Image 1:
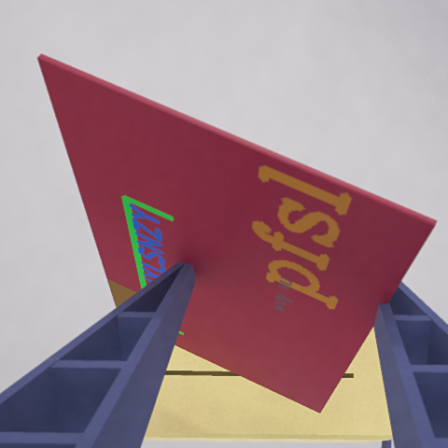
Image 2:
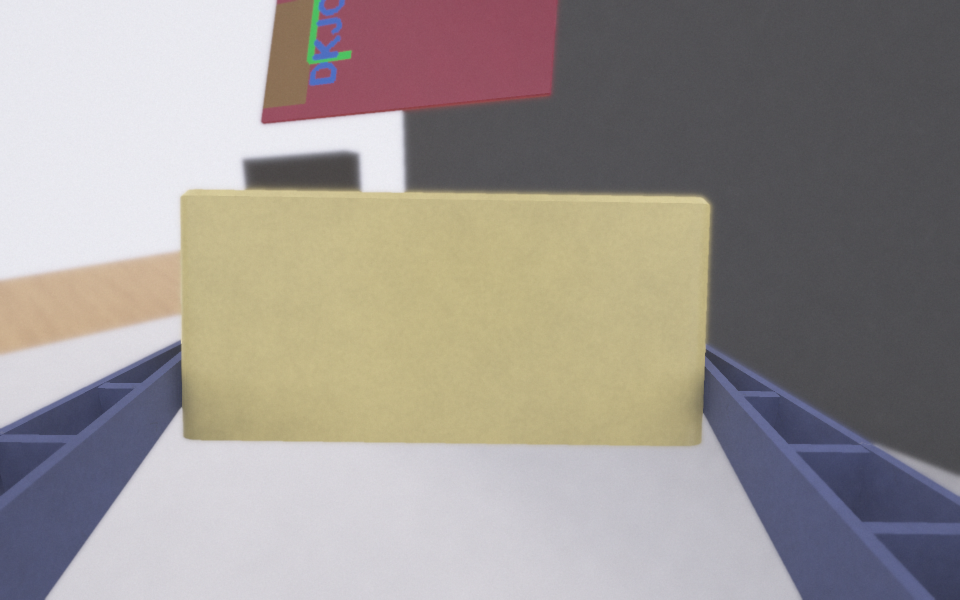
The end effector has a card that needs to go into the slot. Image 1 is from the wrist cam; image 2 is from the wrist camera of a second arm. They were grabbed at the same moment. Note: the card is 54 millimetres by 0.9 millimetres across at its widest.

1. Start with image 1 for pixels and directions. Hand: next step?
Tilt the card's rear end 4.0° to the left and 10.5° toward the bottom of the picture, pivoting on its tip. Twist it 23.7° anticlockwise, as seen from its rear end. Shift the card 7.8 mm to the right. Then guide it straight in.
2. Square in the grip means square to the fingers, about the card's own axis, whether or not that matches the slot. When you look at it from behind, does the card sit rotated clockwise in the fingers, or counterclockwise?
clockwise
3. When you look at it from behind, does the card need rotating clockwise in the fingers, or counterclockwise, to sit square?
counterclockwise
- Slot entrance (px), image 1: [252, 374]
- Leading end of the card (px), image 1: [218, 364]
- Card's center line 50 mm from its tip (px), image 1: [223, 269]
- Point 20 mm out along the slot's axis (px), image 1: [250, 363]
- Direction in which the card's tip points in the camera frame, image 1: [-0.13, 0.52, 0.84]
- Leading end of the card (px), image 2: [391, 111]
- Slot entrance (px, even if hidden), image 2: [438, 202]
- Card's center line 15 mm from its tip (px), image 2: [400, 25]
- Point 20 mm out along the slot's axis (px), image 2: [439, 78]
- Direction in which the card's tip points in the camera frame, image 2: [-0.08, 0.99, -0.12]
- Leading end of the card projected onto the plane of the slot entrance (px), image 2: [390, 201]
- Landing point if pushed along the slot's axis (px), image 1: [222, 372]
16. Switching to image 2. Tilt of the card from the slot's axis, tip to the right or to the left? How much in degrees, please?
Left, 4.9°
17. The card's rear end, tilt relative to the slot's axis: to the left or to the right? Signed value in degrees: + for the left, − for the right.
-4.9
